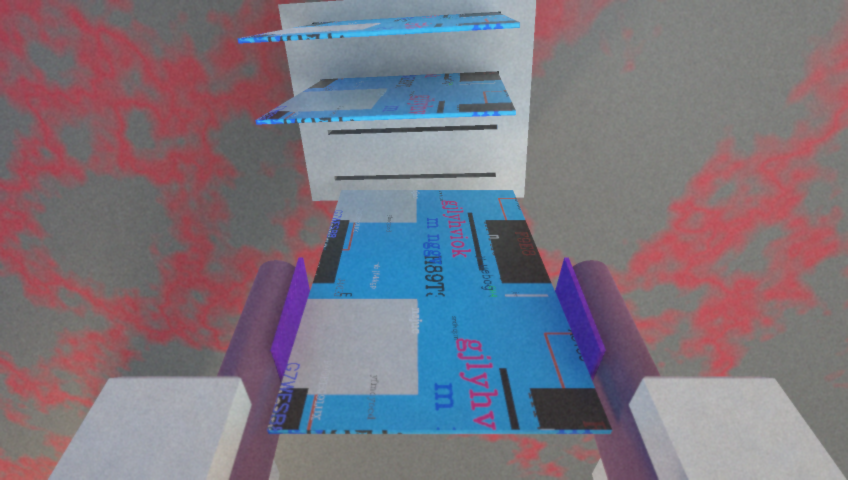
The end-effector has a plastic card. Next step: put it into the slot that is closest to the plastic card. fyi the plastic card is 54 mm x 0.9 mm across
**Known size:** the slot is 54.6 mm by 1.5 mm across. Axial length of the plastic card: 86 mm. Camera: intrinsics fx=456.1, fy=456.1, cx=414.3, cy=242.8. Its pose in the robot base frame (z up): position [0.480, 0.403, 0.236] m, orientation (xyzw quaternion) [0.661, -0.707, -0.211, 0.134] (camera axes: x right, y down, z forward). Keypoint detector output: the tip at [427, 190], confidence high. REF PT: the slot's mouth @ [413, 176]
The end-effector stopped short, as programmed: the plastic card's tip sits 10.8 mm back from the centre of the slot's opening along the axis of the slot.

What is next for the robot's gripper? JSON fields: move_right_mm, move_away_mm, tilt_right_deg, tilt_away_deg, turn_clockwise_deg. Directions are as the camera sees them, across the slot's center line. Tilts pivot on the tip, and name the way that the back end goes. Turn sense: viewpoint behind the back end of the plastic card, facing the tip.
{"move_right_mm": -5.3, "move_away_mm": 0.4, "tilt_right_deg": -6, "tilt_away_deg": -3, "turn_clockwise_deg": -3}

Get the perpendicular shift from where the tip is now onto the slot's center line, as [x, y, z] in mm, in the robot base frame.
[1.1, 5.2, 0.0]

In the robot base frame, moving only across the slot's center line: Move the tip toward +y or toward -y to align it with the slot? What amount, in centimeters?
+y, 0.52 cm

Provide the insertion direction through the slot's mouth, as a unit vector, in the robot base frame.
[0.00, 0.00, -1.00]

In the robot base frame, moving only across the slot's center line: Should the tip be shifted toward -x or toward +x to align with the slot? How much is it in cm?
+x, 0.11 cm

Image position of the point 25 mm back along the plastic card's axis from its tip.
[429, 231]

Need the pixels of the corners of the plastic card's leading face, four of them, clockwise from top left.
[345, 189], [508, 189], [508, 192], [346, 192]

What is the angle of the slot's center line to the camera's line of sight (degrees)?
21 deg

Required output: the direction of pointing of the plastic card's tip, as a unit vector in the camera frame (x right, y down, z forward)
[0.00, -0.54, 0.84]

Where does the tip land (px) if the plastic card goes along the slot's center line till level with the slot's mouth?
[429, 178]

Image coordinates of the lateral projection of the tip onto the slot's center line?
[410, 188]
